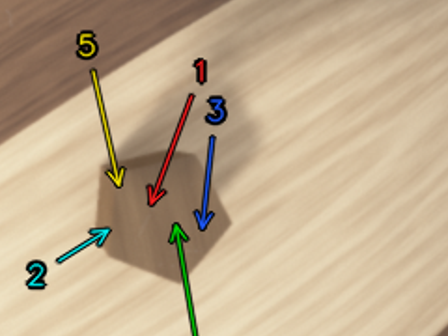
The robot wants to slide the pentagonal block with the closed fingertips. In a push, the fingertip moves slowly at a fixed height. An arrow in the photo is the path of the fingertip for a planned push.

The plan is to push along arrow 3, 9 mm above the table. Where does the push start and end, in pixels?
From [212, 137] to [202, 227]

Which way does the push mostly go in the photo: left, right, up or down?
down

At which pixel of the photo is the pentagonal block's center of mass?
[155, 211]

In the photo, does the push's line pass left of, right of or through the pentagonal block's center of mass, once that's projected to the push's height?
Right of it

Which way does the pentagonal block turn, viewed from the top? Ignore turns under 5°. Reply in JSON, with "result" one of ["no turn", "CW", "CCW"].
{"result": "CW"}
